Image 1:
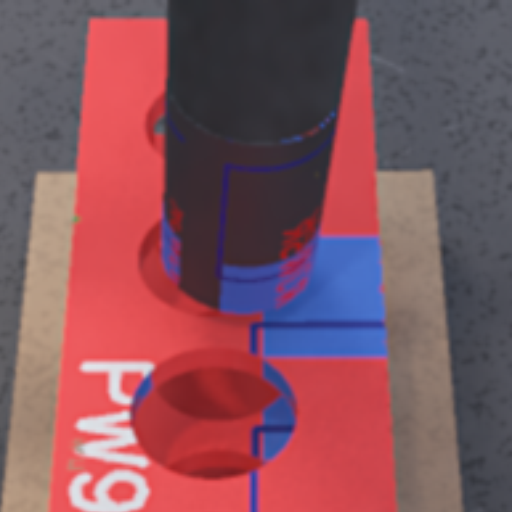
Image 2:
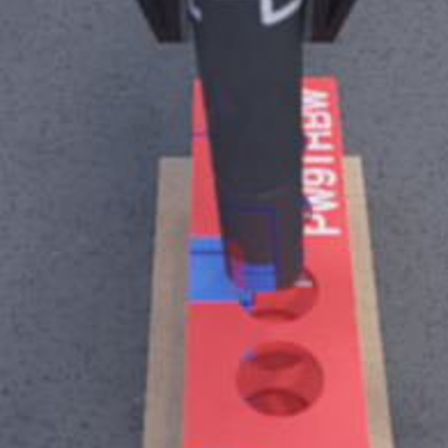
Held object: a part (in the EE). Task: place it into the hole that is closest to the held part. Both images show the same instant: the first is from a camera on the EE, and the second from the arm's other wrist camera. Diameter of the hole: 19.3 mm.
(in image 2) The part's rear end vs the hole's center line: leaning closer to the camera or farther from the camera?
farther
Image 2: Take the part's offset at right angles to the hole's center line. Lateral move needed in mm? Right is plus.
3.1 mm
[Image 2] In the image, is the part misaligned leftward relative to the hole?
Yes
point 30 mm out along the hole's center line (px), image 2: (283, 193)
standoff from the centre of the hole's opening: 4.5 mm
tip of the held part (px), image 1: (238, 253)
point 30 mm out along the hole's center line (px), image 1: (207, 54)
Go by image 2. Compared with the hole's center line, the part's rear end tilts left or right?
left
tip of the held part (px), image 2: (264, 264)
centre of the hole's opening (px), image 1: (216, 257)
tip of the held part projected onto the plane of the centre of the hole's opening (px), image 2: (264, 276)
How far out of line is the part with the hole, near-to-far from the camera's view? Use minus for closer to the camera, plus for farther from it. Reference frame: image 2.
+3.5 mm
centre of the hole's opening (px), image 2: (276, 289)
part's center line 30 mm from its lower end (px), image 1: (256, 59)
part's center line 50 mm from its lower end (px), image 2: (249, 57)
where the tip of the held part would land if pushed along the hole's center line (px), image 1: (239, 279)
